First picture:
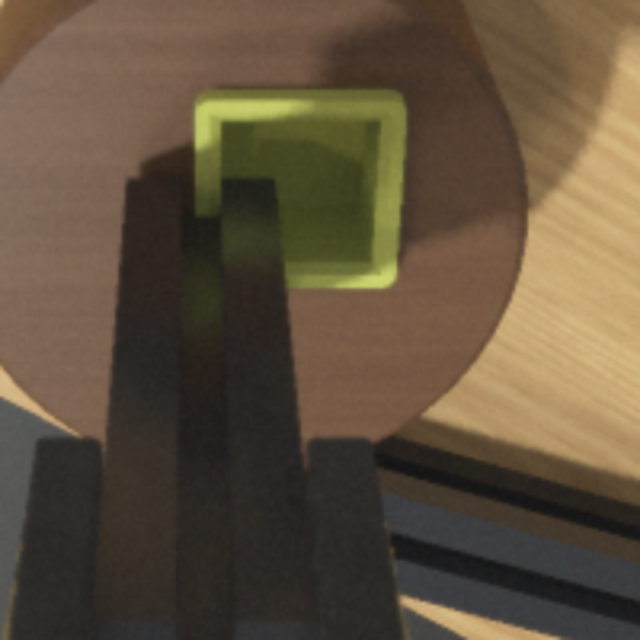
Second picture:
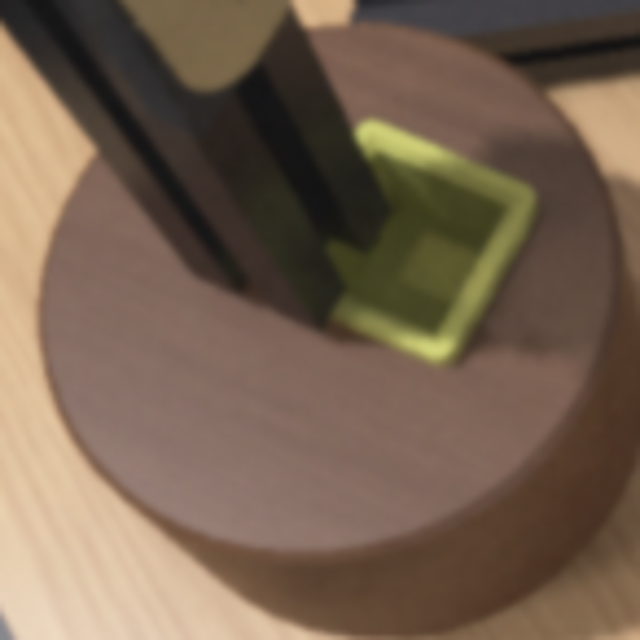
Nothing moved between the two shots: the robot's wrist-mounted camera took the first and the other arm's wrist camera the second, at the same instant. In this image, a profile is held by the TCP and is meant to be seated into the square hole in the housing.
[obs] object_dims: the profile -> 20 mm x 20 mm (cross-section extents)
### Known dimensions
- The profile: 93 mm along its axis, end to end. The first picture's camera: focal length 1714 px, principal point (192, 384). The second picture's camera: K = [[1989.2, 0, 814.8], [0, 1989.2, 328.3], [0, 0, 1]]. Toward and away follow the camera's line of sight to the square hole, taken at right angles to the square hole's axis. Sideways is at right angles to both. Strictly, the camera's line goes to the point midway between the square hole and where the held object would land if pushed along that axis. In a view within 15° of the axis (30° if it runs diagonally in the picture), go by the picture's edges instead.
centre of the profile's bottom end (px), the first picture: (200, 245)
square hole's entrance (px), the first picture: (298, 196)
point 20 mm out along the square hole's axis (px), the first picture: (307, 265)
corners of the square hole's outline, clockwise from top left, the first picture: (220, 123), (381, 123), (373, 267), (219, 267)
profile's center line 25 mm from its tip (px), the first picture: (201, 335)
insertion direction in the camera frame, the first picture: [0.00, -0.52, 0.86]
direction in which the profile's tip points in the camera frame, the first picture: [0.00, -0.52, 0.86]
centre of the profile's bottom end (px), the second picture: (293, 243)
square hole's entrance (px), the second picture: (404, 236)
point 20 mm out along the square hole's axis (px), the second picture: (373, 173)
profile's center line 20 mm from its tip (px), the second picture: (255, 180)
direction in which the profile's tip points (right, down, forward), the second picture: [0.00, 0.36, 0.93]
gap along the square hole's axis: 0.1 mm
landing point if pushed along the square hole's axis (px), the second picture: (294, 243)
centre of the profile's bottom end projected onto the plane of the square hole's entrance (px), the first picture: (200, 244)

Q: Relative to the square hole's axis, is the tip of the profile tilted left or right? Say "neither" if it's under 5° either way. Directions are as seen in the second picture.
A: neither

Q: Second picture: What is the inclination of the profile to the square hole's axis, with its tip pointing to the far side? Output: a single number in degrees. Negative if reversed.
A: 0

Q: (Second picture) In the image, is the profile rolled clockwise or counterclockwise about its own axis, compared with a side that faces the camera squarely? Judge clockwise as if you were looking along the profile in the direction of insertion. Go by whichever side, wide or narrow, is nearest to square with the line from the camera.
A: counterclockwise

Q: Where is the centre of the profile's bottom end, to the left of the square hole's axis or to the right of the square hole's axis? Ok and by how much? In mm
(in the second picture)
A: 13.4 mm left

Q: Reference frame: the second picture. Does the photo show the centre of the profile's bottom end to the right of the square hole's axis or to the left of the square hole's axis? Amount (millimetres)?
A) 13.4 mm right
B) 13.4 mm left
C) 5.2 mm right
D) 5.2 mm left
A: B

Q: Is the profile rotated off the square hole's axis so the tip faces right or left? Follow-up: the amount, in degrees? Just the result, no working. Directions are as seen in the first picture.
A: 0°
